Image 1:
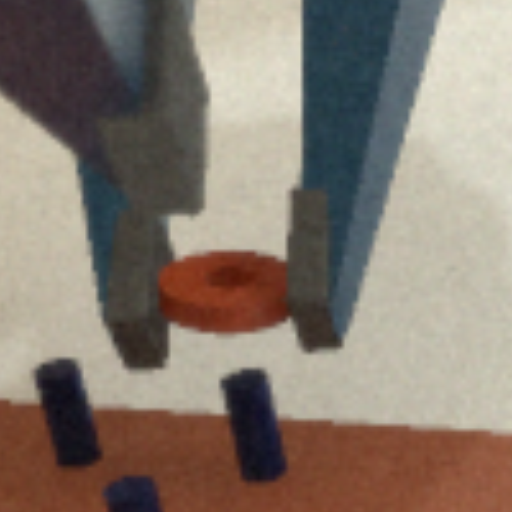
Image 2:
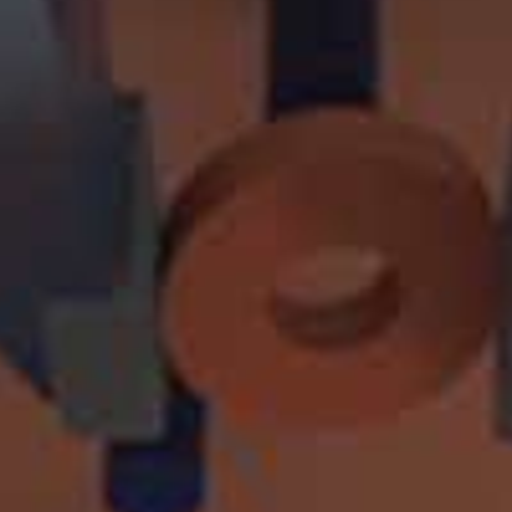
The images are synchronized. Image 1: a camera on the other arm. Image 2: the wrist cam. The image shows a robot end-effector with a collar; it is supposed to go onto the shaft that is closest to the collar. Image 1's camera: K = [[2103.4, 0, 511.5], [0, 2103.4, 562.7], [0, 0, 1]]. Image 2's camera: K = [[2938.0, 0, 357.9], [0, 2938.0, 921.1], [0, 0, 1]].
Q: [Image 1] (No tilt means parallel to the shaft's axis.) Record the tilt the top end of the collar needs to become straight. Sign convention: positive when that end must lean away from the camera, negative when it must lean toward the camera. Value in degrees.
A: 2.4°
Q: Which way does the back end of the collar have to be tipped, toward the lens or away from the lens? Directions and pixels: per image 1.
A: Away from the lens
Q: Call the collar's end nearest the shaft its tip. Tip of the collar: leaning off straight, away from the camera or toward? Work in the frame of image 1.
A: Away
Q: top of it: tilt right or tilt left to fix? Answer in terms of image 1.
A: left
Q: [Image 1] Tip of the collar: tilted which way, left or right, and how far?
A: 9.2° to the left
